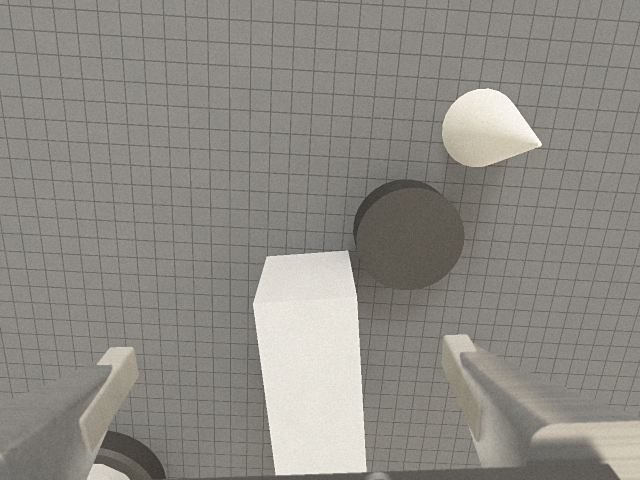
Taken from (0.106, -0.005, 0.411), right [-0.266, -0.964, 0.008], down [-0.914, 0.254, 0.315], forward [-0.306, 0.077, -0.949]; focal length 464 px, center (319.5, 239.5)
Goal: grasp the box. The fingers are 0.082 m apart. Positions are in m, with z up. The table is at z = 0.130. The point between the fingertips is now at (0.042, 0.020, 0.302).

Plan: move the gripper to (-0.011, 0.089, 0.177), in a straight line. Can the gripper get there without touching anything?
No

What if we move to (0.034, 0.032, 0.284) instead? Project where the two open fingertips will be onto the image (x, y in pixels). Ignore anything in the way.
(133, 358) and (395, 348)

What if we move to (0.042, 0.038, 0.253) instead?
(142, 297) and (362, 289)

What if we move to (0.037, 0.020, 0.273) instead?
(174, 322) and (421, 313)

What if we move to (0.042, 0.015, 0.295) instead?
(164, 342) and (454, 332)
